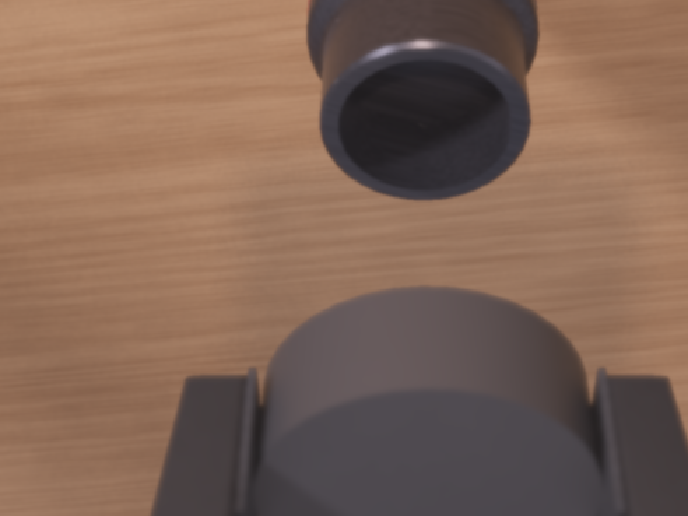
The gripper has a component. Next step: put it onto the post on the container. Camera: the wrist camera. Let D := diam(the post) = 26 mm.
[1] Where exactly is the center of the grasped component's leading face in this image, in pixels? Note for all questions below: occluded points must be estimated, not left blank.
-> (425, 393)
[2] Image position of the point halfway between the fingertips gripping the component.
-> (426, 404)
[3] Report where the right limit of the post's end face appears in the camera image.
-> (527, 125)
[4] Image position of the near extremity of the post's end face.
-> (423, 47)
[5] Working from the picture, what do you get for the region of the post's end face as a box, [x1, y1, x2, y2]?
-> [324, 47, 527, 200]
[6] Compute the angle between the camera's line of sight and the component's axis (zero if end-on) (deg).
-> 53°
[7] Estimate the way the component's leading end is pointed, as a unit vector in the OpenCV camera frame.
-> [0.00, -0.60, 0.80]
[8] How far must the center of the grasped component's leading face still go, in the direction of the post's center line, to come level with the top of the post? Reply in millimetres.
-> 40.1 mm
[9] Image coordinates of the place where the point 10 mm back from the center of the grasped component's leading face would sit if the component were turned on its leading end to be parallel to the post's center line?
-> (427, 484)
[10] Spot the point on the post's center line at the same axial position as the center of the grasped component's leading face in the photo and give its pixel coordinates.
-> (432, 399)
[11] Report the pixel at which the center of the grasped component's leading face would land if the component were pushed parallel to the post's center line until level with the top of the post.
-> (419, 121)
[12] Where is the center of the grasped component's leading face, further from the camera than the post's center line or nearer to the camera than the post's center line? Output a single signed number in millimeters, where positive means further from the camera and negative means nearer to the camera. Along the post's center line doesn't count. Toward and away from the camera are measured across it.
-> -1.0
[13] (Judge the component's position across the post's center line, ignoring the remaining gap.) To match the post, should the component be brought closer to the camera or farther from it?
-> Farther
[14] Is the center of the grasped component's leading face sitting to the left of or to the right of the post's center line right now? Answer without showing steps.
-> Left
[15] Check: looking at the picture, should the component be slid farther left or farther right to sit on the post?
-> Farther right
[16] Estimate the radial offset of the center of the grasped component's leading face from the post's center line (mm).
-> 1.2 mm
